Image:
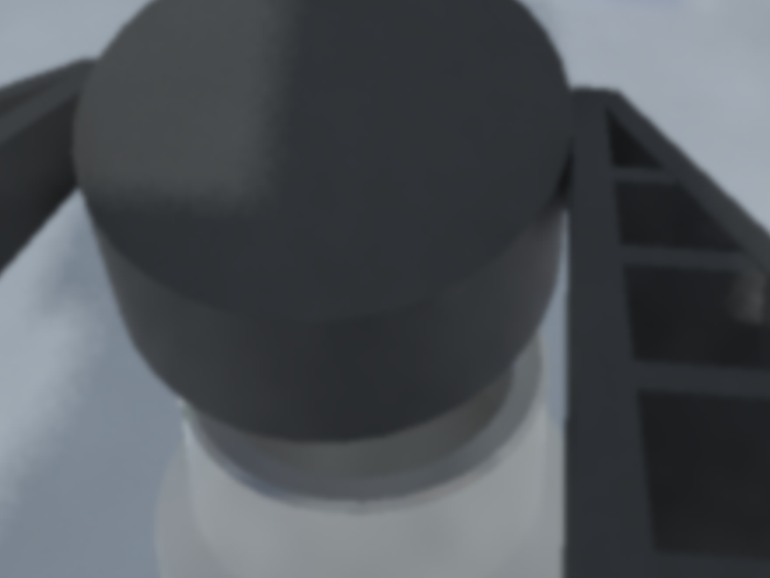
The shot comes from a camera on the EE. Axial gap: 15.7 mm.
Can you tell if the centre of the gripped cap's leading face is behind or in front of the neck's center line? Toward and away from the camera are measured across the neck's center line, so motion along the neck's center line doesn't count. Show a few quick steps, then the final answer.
Leading end at (339, 235), neck at (365, 353)
Gap along the axis ≈ 15.7 mm
Pushed straight on, it lands at (344, 344)
Its miss has a component of 10.6 px away from the viewer
Scale that way ≈ 6.73 px/mm
Offset = 10.6 / 6.73 = 1.6 mm
Final answer: Behind
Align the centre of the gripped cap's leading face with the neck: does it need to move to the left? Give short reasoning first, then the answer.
Leading end at (339, 235), neck at (365, 353)
Gap along the axis ≈ 15.7 mm
Pushed straight on, it lands at (344, 344)
Its miss has a component of 20.9 px to the left
Scale that way ≈ 9.12 px/mm
Offset = 20.9 / 9.12 = 2.3 mm
Final answer: No
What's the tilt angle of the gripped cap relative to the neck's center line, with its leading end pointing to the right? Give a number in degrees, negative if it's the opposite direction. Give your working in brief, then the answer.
Leading end at (339, 235)
20 mm back along its center line: (326, 111)
If it were straight, that would be at (333, 78)
The difference has a component of 7.7 px to the left
At about 10.46 px/mm, that's 7.7 / 10.46 = 0.7 mm
Its tail end leans asin(0.7 / 20) = 2° that way, so its leading end points to the right
Final answer: +2
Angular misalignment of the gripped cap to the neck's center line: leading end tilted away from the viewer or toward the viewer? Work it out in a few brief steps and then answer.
Leading end at (339, 235)
20 mm back along its center line: (326, 111)
If it were straight, that would be at (333, 78)
The difference has a component of 28.1 px toward the viewer
At about 6.05 px/mm, that's 28.1 / 6.05 = 4.6 mm
Its tail end leans asin(4.6 / 20) = 13° that way, so its leading end points away from the viewer
Final answer: Away
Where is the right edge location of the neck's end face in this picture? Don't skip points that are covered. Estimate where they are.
(540, 342)
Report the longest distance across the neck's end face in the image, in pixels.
355 px
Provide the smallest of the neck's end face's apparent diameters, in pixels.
265 px
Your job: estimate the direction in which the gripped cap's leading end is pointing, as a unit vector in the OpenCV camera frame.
[0.00, 0.72, 0.69]
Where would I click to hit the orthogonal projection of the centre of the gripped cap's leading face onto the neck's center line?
(362, 244)
